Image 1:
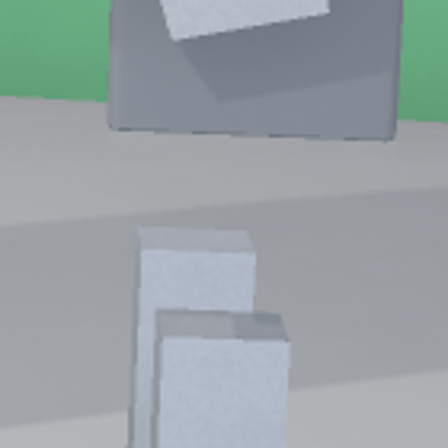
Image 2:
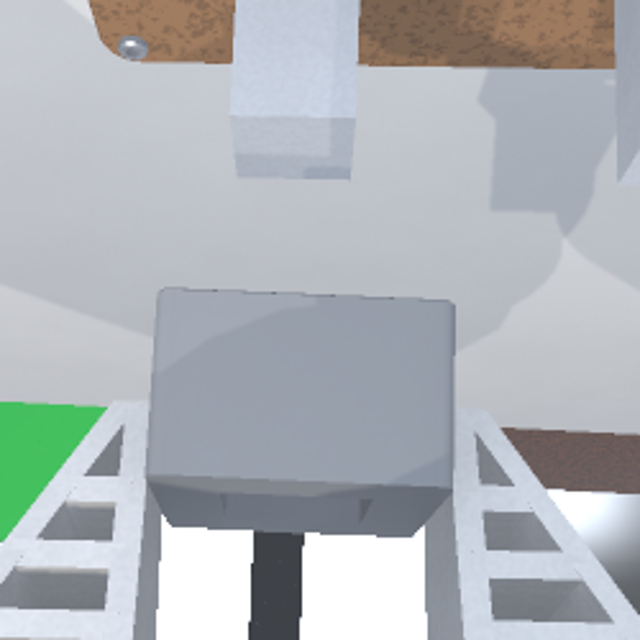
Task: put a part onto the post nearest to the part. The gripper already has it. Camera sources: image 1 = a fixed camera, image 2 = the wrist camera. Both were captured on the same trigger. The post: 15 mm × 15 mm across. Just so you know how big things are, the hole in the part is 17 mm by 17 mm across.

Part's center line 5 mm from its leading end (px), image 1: x=248, y=68
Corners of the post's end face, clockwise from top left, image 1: x=155, y=308, x=279, y=313, x=290, y=341, x=162, y=336
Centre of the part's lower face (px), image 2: x=301, y=344

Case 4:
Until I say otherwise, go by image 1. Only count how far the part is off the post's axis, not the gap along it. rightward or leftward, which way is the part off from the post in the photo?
rightward

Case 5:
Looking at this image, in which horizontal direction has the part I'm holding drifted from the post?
To the right.
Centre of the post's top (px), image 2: x=293, y=149
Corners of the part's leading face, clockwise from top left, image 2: x=155, y=286, x=458, y=299, x=414, y=390, x=178, y=379

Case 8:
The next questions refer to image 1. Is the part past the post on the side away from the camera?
Yes
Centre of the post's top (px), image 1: x=222, y=324
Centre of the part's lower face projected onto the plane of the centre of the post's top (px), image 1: x=236, y=321
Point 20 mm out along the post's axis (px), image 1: x=230, y=156
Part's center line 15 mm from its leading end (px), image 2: x=296, y=463
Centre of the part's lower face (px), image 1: x=247, y=112

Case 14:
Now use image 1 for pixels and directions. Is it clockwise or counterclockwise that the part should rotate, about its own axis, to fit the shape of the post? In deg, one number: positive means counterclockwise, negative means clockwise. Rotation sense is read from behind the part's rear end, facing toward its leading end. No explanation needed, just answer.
2
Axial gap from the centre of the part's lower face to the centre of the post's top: 24.9 mm
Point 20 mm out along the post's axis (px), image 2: x=287, y=300
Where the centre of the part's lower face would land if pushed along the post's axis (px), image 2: x=308, y=157
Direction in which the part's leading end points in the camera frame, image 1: [-0.05, 0.93, 0.36]

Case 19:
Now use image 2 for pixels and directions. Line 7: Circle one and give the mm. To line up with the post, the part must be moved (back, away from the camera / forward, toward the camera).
Forward, toward the camera, 1.8 mm

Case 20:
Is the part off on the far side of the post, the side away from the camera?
Yes

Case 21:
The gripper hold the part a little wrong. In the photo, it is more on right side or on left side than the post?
Right side

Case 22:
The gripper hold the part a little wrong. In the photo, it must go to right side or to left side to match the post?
Left side
